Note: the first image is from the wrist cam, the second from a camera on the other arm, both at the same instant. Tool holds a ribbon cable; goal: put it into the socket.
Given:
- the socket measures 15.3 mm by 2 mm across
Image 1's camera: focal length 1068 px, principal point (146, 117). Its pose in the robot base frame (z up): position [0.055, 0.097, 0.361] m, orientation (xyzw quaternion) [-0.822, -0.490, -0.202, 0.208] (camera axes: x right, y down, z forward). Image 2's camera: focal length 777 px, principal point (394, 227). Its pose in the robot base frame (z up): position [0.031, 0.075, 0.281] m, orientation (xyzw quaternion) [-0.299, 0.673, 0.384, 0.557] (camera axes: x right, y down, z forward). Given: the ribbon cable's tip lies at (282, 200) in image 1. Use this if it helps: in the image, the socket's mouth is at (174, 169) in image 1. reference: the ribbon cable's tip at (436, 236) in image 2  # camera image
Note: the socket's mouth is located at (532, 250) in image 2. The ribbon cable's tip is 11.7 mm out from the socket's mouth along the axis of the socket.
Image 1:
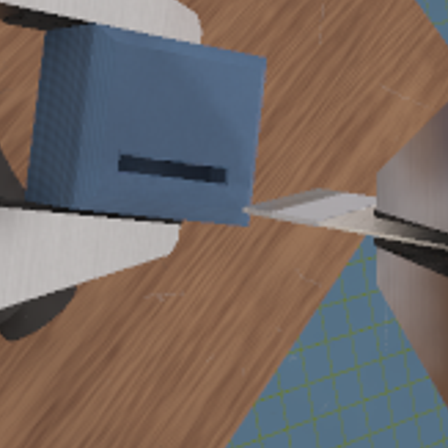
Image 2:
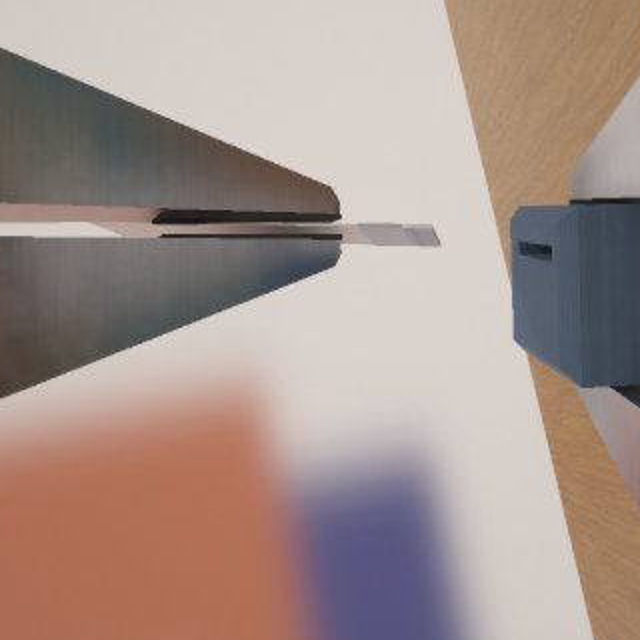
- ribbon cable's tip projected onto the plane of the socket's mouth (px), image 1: (224, 193)
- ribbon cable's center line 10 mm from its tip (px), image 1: (355, 212)
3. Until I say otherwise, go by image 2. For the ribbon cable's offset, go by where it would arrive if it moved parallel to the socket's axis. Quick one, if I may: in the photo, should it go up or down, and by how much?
Down, 2.5 mm
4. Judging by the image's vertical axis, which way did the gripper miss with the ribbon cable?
Up
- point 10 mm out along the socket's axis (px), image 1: (221, 173)
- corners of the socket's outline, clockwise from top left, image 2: (517, 241), (550, 246), (551, 262), (517, 254)
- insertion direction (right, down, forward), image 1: [-0.50, 0.00, 0.86]
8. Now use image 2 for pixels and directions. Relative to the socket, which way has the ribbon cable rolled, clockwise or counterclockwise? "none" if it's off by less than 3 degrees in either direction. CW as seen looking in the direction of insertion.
counterclockwise
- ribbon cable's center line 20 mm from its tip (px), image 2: (299, 233)
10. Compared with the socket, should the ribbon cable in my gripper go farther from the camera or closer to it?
It should go closer to the camera.
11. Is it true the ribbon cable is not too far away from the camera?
No
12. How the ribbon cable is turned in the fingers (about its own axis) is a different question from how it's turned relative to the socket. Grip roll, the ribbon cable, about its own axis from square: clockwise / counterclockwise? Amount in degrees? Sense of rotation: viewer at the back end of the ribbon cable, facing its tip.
5.8 degrees counterclockwise
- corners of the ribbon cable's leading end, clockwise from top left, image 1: (242, 207), (318, 188), (318, 193), (242, 212)
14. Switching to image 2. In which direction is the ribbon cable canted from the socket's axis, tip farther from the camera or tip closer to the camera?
closer
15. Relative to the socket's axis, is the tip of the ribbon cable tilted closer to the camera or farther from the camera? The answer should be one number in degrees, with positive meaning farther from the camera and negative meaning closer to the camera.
-15.1
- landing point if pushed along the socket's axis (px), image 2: (517, 233)
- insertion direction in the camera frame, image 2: [0.99, -0.04, 0.11]
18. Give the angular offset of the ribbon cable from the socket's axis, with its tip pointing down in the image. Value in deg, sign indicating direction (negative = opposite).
3.4
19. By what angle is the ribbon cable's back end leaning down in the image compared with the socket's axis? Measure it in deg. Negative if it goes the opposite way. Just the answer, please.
-3.4
